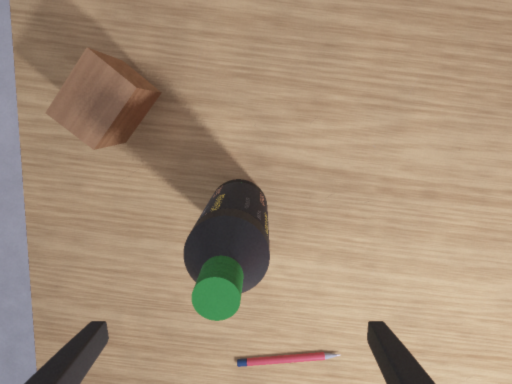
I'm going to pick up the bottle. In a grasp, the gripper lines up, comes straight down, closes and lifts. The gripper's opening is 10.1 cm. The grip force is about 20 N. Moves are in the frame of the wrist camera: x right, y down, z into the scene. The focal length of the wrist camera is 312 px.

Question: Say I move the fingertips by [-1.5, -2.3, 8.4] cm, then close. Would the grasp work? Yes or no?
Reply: No

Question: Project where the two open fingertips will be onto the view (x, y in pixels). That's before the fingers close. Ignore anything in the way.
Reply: [145, 238] and [298, 237]
